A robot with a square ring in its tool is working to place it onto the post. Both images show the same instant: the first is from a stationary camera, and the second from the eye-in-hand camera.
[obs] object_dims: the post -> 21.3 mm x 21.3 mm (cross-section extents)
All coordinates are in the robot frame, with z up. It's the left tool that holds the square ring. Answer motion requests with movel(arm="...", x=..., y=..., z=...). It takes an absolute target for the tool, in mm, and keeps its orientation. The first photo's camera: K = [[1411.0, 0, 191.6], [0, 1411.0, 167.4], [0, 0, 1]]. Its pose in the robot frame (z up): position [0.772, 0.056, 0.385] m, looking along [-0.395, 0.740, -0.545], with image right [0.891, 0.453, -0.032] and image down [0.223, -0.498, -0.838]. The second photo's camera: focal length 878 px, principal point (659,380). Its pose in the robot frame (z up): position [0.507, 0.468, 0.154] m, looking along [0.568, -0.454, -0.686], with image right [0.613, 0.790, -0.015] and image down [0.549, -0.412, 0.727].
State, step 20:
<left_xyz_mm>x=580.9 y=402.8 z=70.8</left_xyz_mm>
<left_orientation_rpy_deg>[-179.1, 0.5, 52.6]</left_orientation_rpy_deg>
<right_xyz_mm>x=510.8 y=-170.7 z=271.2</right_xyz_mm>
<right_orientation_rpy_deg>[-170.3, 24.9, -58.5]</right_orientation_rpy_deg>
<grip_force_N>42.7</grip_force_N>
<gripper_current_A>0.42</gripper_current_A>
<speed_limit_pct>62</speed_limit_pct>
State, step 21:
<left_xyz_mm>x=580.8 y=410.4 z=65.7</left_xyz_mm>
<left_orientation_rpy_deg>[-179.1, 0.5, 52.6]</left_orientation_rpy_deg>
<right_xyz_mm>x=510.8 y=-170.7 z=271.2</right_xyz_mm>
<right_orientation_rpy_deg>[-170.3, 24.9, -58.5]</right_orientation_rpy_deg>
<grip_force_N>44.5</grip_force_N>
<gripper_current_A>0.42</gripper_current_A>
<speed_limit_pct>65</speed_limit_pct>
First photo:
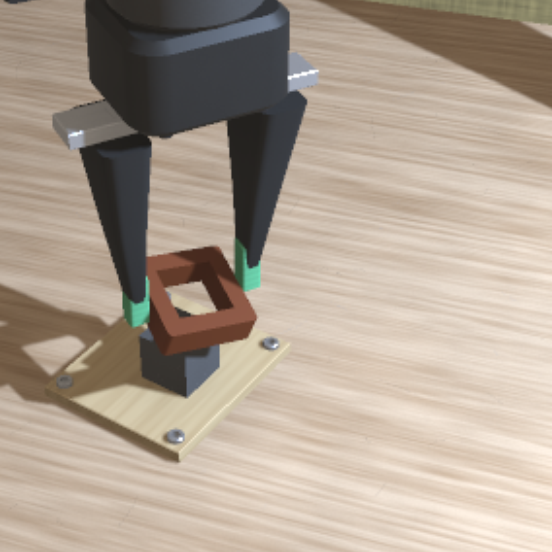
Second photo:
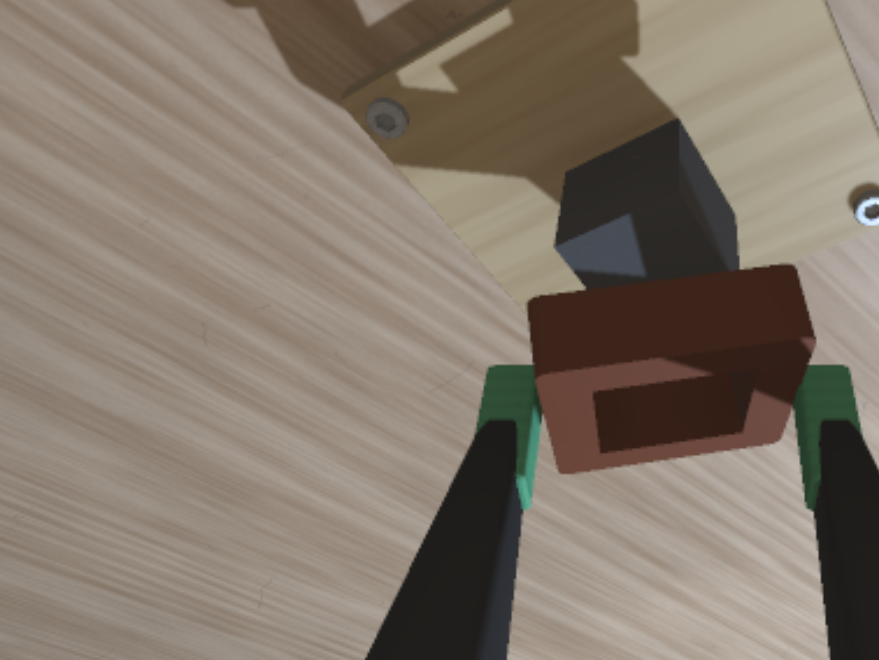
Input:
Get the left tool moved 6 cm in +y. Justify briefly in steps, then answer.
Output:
Now at x=580.8 y=410.4 z=65.7
Move by x=0.0 y=60.0 z=0.0
x: 580.8 + 0.0 = 580.8
y: 410.4 + 60.0 = 470.4
z: 65.7 + 0.0 = 65.7
So: movel(arm="left", x=580.8, y=470.4, z=65.7)
